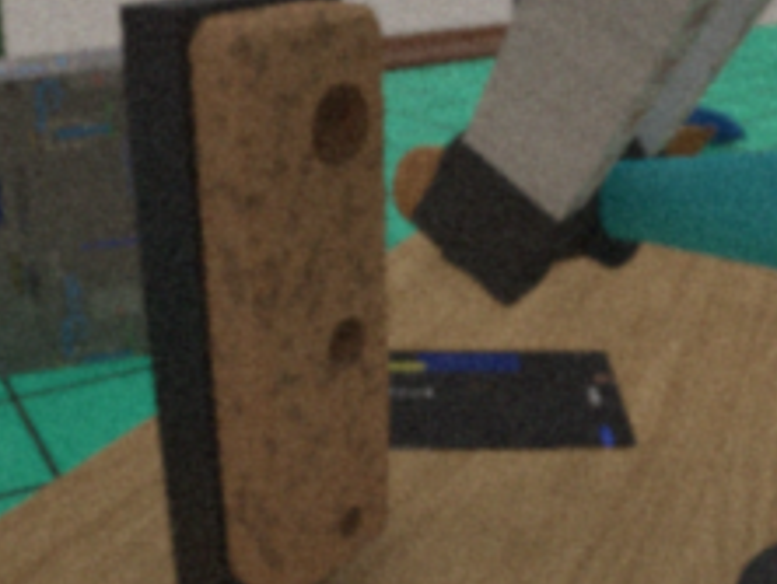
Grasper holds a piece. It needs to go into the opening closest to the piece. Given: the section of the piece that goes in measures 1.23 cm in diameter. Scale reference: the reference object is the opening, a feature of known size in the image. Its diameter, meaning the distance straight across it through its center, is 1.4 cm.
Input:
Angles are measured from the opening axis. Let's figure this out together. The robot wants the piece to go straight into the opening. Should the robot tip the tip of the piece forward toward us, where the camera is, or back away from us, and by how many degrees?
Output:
Forward toward us, 8 degrees.

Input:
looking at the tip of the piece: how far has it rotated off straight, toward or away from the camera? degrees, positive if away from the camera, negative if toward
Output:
+8°

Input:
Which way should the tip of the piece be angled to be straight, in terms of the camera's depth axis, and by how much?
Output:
Toward the camera, 8°

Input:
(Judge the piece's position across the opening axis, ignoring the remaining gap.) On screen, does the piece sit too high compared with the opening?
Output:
No

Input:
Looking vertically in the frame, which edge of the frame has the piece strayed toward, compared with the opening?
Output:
The bottom edge

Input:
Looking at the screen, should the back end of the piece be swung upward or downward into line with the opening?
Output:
downward

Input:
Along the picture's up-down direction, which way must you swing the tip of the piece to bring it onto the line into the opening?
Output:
Upward

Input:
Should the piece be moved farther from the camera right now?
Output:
No
